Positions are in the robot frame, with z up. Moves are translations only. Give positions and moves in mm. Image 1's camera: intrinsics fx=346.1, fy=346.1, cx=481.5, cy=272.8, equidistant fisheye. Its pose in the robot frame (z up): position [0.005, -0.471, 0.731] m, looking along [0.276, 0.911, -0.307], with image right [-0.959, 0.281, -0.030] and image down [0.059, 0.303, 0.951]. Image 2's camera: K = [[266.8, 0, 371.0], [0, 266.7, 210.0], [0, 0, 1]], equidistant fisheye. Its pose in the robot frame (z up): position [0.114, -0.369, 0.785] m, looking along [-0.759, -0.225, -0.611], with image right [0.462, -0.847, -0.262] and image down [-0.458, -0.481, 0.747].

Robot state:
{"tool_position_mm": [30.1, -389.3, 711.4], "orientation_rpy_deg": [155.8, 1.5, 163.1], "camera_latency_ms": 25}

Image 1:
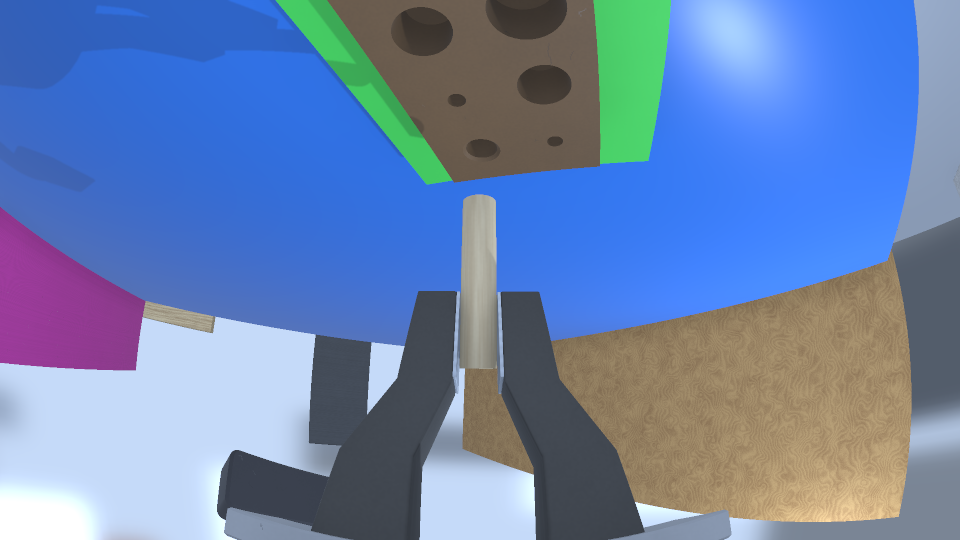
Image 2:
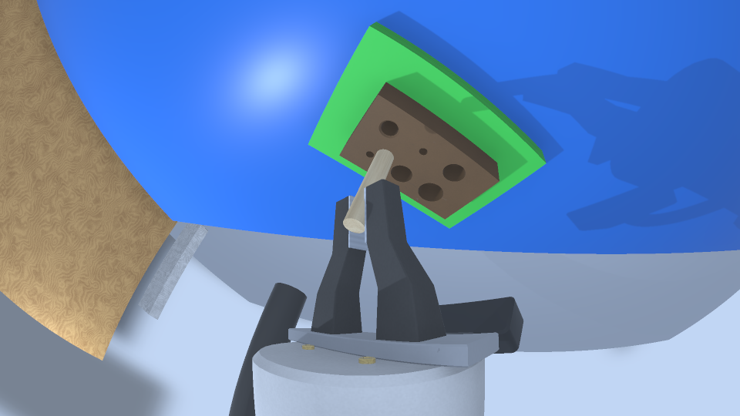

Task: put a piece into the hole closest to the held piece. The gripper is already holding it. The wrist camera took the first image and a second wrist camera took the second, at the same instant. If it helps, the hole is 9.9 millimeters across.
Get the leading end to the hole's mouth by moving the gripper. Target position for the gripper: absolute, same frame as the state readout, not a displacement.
[31.2, -385.9, 690.3]
